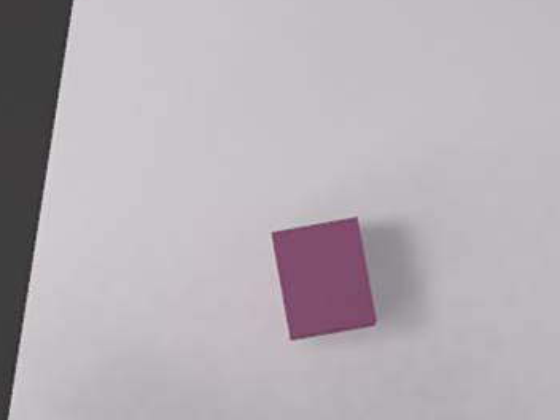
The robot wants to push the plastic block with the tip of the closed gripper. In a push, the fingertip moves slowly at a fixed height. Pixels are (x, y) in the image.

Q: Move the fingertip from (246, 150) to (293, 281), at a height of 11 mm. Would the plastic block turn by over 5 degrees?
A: Yes.
